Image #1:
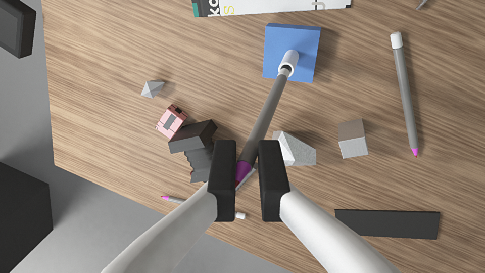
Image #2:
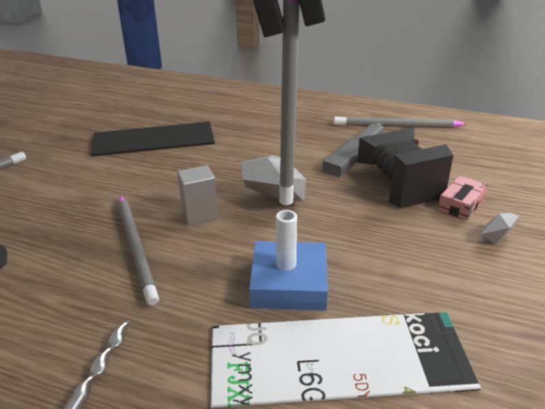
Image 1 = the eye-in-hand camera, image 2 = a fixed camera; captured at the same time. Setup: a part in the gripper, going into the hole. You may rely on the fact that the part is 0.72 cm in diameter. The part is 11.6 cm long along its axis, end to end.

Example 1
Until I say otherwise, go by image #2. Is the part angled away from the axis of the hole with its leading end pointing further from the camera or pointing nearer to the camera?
nearer
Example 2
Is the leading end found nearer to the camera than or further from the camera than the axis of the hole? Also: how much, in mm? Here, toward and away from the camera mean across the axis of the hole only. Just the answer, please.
nearer, 1.3 mm
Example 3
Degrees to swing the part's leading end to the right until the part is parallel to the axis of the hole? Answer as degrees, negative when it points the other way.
1
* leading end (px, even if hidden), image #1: (284, 72)
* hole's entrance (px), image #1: (286, 70)
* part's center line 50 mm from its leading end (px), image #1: (270, 106)
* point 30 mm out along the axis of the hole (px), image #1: (279, 85)
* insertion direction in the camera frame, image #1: [0.26, -0.51, 0.82]
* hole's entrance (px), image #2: (286, 215)
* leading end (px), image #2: (286, 202)
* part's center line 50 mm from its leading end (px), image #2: (288, 114)
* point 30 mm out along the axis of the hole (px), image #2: (286, 168)
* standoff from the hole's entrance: 9.4 mm
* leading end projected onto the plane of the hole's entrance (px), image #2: (286, 217)
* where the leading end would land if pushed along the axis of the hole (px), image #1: (286, 68)
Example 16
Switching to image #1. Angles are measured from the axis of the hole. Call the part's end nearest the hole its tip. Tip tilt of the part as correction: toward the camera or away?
As correction, the tip should be tilted 3° away from the camera.
